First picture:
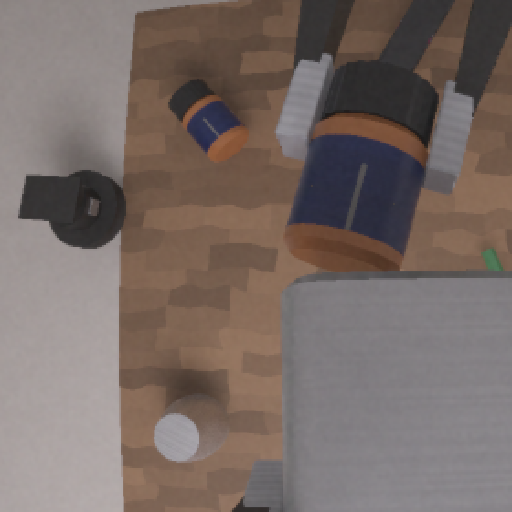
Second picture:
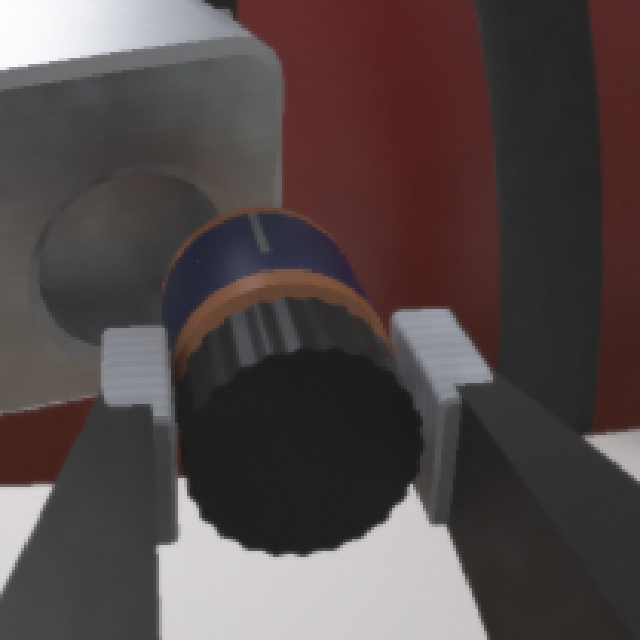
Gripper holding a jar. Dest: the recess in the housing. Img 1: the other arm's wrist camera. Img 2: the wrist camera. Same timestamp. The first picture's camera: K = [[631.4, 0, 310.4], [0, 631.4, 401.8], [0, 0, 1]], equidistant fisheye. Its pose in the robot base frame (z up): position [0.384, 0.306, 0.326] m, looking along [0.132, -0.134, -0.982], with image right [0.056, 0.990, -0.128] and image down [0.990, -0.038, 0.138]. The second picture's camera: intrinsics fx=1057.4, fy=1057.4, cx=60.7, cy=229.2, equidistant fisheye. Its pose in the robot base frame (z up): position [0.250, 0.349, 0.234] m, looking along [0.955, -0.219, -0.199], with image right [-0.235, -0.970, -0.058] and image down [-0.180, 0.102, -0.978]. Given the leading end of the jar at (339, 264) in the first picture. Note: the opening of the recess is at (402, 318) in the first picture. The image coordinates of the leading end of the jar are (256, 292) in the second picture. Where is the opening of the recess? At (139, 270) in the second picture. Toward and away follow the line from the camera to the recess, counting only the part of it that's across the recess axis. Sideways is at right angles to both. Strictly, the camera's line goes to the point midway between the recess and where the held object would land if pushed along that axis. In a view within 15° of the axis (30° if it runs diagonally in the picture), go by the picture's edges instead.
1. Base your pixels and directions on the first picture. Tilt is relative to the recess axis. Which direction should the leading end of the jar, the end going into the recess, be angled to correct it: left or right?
right

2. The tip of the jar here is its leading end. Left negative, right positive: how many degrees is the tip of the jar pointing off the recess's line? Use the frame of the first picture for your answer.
-16.9°

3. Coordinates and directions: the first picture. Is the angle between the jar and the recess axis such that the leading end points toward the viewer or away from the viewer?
away

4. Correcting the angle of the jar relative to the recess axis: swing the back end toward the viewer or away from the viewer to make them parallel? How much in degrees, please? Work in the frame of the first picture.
away, 8.4°

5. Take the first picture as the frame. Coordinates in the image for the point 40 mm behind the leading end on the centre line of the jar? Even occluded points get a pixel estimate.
(384, 94)

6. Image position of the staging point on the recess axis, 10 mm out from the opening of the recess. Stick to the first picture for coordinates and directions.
(399, 271)

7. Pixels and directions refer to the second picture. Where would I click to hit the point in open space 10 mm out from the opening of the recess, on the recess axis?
(163, 306)

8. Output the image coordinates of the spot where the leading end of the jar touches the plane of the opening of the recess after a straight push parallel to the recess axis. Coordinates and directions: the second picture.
(223, 252)

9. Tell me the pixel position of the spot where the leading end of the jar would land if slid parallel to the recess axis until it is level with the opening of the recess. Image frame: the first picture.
(340, 319)

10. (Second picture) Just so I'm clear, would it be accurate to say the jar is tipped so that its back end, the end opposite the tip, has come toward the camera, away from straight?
Yes

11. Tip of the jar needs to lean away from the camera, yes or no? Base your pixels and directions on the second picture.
No
